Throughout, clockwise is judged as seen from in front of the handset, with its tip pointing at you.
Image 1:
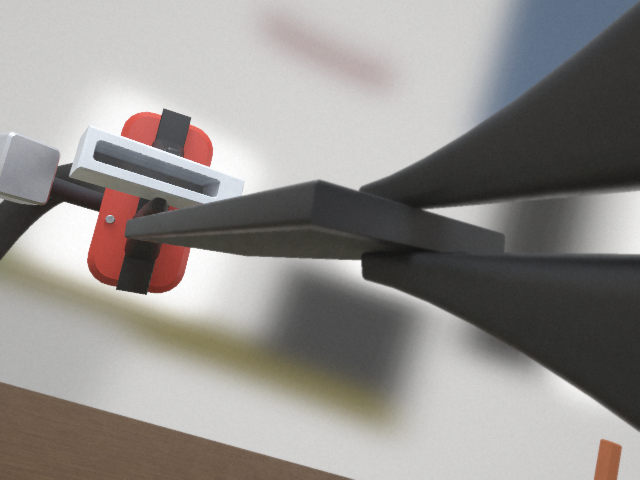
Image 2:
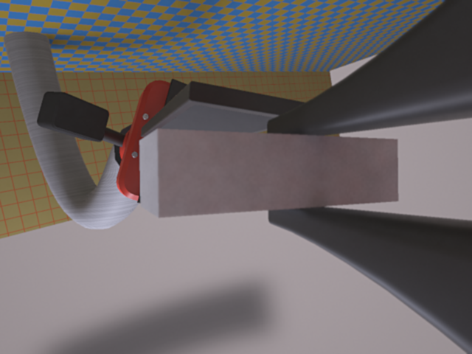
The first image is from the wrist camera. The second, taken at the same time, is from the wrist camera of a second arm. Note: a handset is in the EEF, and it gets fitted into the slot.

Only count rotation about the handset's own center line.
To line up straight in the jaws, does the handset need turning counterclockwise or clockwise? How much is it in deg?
clockwise, 11°

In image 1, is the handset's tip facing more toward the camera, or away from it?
away
